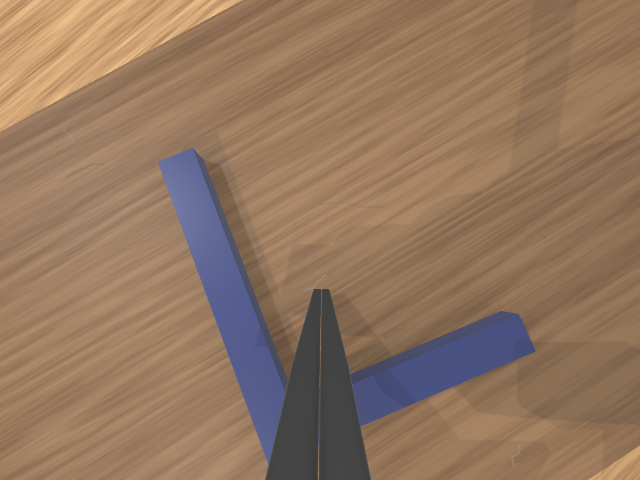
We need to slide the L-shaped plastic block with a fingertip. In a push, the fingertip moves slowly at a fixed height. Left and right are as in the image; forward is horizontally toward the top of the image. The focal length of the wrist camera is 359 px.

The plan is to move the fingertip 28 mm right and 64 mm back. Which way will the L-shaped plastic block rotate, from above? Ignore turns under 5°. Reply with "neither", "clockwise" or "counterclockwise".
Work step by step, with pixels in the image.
The push goes from [321, 297] to [395, 468].
In the image, it goes mostly down.
The center of mass is at [308, 330].
The push's line passes right of the center of mass.
Pushing down, right of the center of mass, turns it clockwise.
Answer: clockwise

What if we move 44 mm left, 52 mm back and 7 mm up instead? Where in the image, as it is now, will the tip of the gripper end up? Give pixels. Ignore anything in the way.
[199, 443]

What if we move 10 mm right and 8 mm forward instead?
[346, 277]

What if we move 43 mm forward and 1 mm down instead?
[321, 192]

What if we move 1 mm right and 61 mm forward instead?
[324, 149]

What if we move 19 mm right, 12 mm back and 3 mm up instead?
[369, 328]
